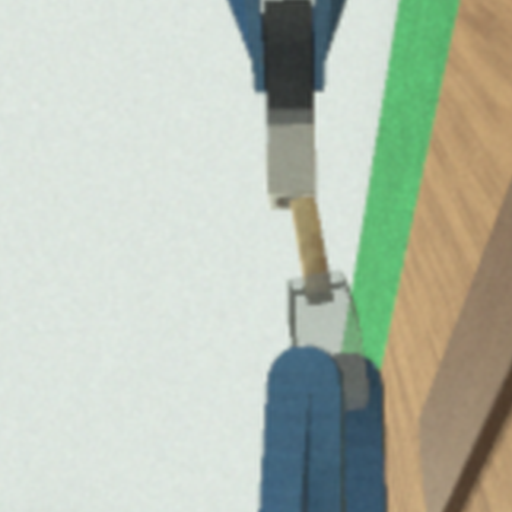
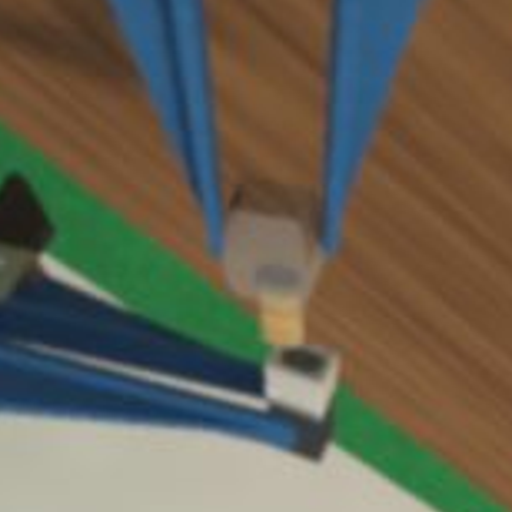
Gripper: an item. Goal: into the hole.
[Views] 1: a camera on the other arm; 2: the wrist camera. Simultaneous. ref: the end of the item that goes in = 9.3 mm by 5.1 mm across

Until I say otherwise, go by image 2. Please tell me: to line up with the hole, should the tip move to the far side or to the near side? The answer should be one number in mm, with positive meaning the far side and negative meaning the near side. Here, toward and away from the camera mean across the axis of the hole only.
-4.2
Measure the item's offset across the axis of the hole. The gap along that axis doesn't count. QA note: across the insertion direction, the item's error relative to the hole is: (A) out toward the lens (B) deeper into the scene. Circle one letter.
B
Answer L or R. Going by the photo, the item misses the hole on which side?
L
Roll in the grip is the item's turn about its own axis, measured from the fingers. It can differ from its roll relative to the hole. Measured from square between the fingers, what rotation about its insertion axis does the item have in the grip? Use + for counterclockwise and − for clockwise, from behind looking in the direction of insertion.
-20°
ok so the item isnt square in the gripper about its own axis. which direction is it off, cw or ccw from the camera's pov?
cw
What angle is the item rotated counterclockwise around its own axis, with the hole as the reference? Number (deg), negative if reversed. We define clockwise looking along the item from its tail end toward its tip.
4
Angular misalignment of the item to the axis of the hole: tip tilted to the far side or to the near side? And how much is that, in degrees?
10° to the near side
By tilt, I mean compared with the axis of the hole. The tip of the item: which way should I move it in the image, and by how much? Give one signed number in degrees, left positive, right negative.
2°
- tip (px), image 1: x=303, y=204
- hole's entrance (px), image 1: x=291, y=202
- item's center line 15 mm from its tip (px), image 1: x=316, y=279
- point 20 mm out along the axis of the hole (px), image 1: x=293, y=302
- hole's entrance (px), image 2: x=301, y=357
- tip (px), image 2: x=282, y=336
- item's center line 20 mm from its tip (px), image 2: x=276, y=270
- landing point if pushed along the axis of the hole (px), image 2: x=282, y=341
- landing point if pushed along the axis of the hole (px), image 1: x=303, y=195
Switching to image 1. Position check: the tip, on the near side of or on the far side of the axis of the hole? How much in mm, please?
5.3 mm to the near side
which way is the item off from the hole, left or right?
right
